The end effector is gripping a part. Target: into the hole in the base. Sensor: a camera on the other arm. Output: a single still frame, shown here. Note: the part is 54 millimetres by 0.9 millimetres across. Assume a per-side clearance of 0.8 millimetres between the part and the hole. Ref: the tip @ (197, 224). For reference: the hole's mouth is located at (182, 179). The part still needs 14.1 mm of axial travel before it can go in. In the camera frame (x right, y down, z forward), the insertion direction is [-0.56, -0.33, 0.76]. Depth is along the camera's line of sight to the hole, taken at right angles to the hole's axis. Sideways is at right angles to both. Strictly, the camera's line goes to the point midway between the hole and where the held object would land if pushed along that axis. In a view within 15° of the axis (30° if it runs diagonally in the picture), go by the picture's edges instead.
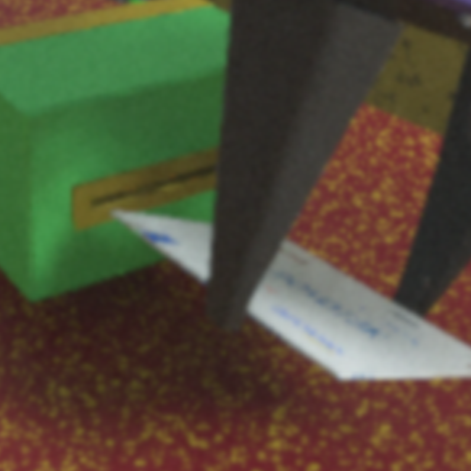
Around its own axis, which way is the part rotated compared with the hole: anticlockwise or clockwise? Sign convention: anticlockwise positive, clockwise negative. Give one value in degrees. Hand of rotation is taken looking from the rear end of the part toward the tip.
-22.6
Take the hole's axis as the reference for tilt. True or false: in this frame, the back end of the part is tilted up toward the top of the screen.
True
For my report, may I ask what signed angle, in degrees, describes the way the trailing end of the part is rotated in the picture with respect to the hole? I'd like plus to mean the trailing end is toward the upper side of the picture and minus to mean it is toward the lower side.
+3.1°
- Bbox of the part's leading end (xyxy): [115, 210, 271, 235]
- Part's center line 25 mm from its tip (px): (254, 261)
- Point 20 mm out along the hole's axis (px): (225, 211)
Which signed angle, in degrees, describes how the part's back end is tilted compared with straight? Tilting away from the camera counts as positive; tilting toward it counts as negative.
-4.6°
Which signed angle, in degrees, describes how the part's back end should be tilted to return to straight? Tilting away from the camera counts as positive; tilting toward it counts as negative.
+4.6°
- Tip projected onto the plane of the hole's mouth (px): (168, 200)
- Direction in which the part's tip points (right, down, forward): [-0.55, -0.24, 0.80]
